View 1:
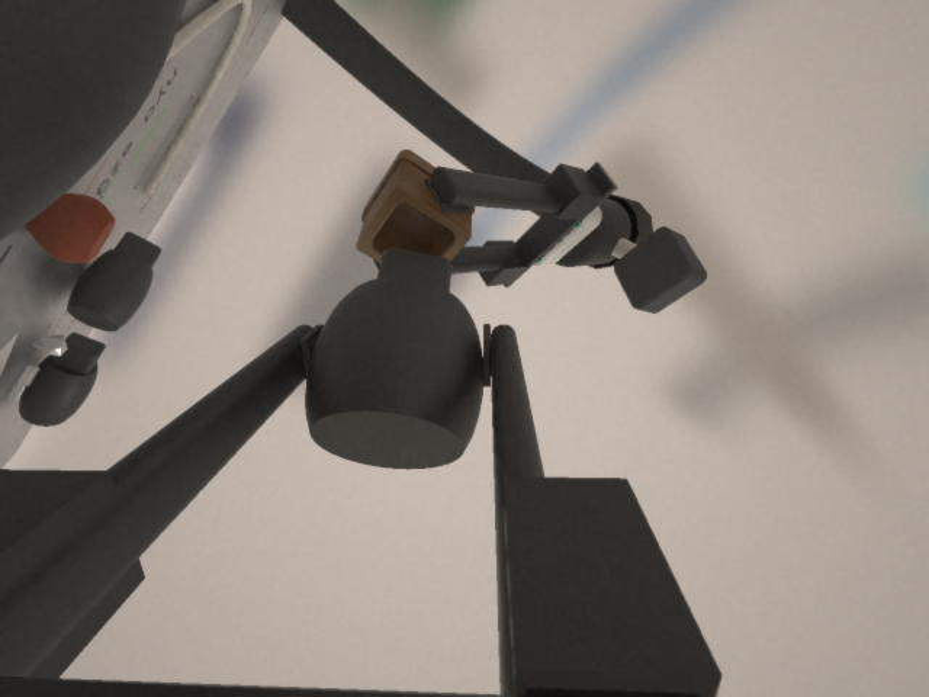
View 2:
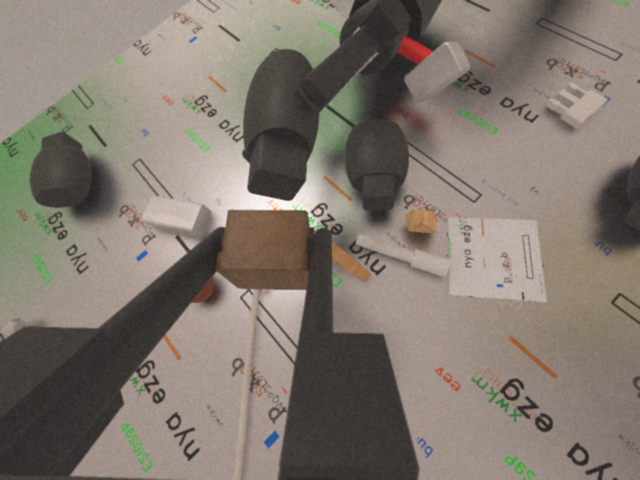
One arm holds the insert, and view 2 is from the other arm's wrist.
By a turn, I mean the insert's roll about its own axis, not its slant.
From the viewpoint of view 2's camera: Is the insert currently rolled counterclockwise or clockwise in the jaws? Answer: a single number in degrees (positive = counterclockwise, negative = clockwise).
14
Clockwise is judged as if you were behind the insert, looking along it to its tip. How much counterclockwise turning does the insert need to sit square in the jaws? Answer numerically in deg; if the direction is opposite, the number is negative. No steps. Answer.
14
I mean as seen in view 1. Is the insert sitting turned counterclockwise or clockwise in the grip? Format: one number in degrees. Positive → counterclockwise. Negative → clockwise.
-14
